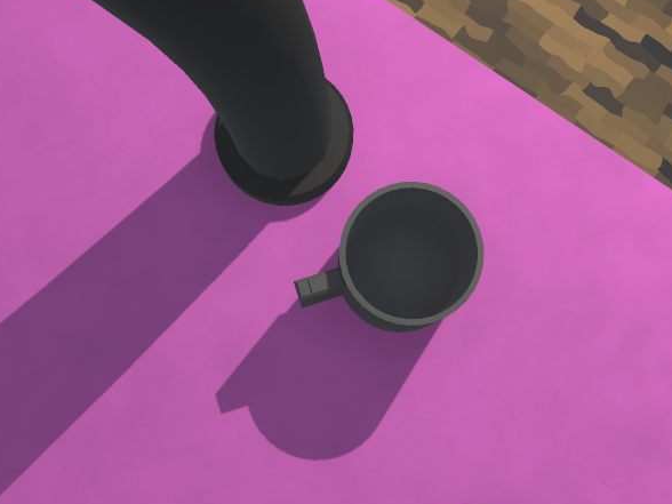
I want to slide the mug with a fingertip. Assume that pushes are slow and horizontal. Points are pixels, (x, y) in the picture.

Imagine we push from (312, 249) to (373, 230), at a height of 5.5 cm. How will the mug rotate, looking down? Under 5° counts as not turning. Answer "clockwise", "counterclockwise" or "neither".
clockwise
